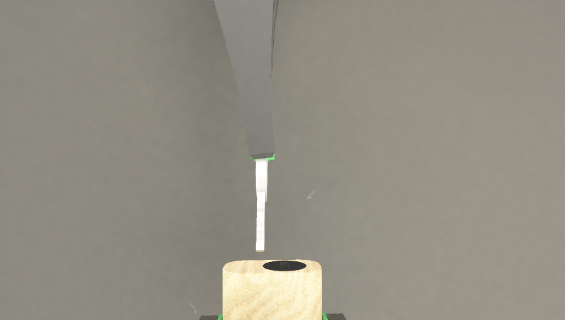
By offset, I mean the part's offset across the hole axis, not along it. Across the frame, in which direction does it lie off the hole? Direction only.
left
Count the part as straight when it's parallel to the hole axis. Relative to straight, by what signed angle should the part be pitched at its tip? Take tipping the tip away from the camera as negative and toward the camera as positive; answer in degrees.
-25.4°
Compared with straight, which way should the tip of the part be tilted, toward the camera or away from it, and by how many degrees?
Away from the camera, 25.4°
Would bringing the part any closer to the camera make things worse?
Yes
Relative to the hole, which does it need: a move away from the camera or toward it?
away
